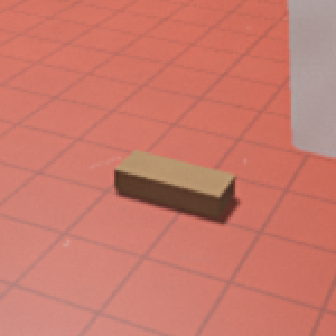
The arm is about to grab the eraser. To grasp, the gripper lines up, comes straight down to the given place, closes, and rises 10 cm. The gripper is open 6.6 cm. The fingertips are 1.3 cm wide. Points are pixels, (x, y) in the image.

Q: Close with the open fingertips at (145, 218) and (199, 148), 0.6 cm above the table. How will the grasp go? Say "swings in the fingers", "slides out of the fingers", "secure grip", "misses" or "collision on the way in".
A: secure grip
